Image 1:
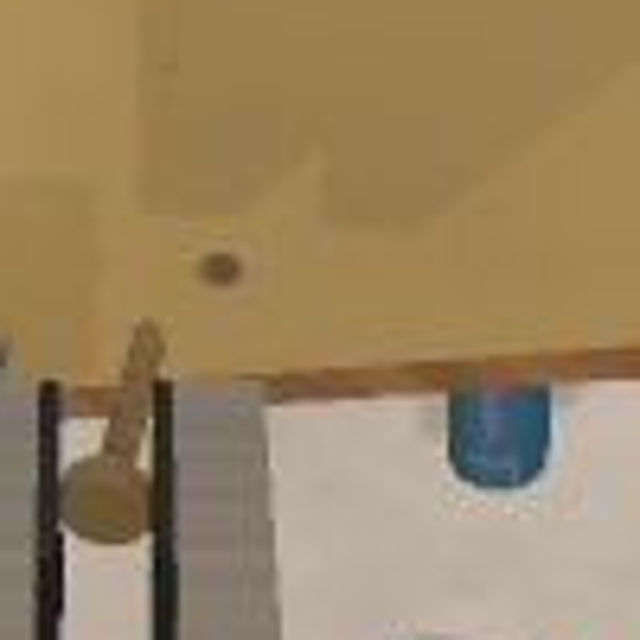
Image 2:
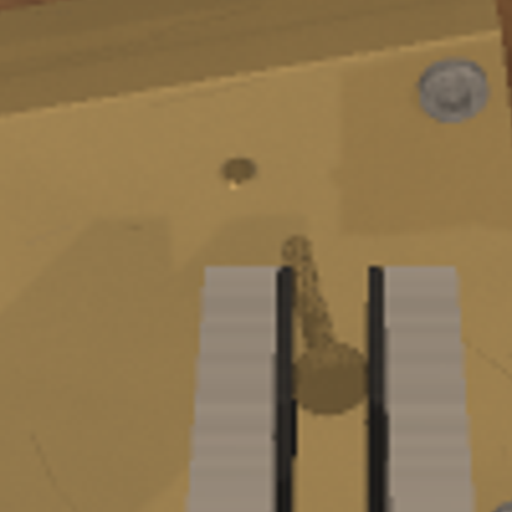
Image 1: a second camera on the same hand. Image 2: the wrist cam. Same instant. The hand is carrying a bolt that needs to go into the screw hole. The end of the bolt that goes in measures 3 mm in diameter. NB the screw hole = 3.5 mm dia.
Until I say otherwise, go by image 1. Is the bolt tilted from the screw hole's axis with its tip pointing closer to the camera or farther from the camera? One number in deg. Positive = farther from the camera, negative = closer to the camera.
-0.5
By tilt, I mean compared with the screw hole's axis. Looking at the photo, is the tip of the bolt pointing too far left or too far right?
It's pointing too far right.
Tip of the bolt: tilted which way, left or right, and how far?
7.7° to the right
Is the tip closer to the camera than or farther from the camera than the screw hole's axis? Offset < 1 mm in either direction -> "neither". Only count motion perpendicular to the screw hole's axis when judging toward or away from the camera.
Closer
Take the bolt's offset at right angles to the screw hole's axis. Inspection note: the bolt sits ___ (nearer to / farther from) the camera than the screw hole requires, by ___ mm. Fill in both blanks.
Nearer to, 2 mm
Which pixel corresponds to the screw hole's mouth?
x=220, y=273
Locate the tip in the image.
x=152, y=332
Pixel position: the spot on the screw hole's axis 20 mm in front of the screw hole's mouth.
x=213, y=445
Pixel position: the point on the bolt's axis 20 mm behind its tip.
x=102, y=514
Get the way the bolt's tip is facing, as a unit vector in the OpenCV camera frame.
[0.20, -0.69, 0.70]
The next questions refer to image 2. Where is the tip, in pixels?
x=294, y=245
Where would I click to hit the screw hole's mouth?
x=239, y=173
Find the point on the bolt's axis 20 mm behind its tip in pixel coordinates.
x=333, y=389
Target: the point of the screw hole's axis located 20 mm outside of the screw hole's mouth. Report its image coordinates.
x=244, y=311
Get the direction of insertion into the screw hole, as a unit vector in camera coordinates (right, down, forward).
[-0.05, -0.69, 0.72]
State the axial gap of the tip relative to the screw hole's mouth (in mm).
9 mm
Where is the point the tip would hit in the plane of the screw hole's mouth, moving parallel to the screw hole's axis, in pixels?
x=290, y=184
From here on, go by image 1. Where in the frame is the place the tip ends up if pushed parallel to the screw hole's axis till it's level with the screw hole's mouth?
x=157, y=255
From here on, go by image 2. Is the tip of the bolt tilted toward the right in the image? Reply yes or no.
no
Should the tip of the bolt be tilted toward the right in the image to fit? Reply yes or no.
yes
